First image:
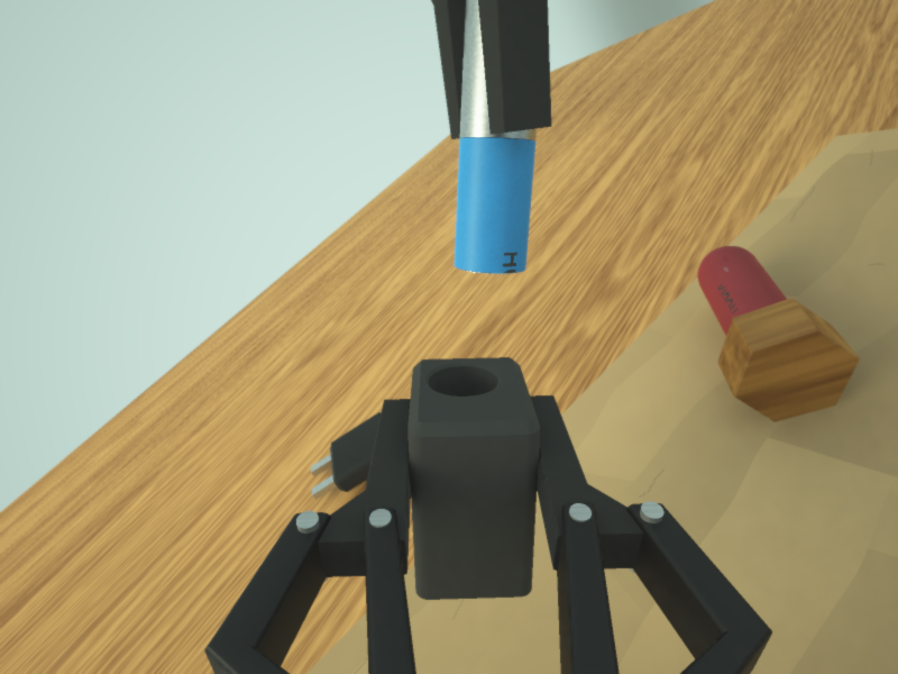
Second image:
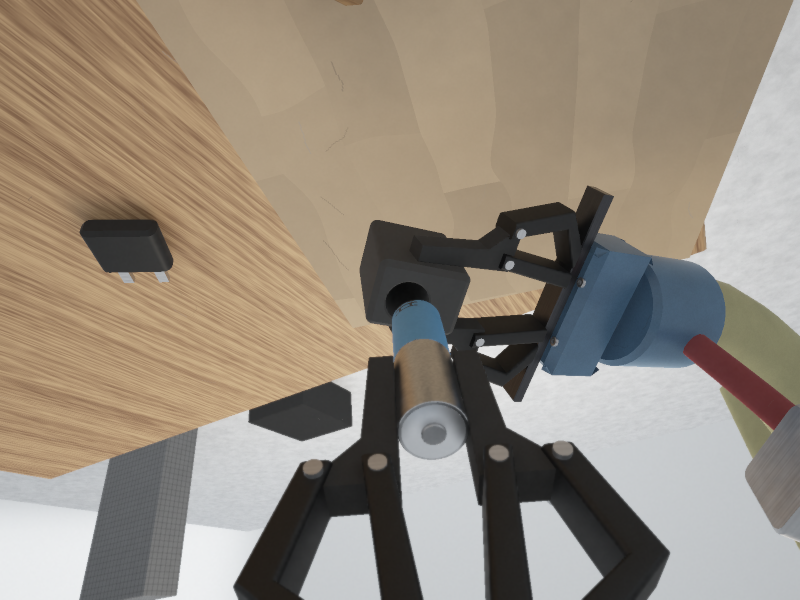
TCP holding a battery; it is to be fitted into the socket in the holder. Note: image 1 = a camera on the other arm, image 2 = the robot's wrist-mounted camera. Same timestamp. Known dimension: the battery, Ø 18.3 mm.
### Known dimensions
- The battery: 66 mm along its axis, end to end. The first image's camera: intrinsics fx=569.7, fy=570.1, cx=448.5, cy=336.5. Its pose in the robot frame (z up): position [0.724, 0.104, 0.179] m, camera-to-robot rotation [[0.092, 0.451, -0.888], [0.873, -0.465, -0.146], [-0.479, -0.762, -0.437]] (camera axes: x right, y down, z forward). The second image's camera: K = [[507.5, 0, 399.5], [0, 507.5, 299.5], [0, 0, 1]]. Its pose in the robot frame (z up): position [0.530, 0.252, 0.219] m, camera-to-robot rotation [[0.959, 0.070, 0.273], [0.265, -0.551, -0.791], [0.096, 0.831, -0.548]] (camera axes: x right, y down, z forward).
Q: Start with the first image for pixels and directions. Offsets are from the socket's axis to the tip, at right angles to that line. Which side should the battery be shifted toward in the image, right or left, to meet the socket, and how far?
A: Left, 7 mm
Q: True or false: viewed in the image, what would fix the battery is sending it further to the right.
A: False
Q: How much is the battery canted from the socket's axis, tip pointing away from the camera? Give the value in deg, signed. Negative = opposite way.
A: -6
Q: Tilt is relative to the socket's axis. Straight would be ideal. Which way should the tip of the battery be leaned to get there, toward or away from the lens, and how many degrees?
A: Away from the lens, 6°
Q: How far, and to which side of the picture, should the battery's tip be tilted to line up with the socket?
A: 3° to the right
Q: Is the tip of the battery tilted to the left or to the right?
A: The tip is tilted to the left.
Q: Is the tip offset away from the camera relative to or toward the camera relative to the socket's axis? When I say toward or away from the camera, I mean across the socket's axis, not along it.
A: away
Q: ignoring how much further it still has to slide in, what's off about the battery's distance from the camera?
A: it's too far
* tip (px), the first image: (489, 268)
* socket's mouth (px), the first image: (463, 378)
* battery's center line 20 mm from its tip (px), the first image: (494, 187)
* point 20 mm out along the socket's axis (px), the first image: (462, 308)
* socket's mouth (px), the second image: (407, 302)
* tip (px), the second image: (416, 322)
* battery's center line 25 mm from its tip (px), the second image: (421, 355)
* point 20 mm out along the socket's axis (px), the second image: (414, 326)
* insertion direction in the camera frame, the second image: [-0.13, -0.46, 0.88]
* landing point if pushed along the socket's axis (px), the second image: (405, 286)
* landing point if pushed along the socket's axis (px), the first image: (488, 373)
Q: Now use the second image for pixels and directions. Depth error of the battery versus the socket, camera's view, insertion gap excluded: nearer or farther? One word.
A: nearer
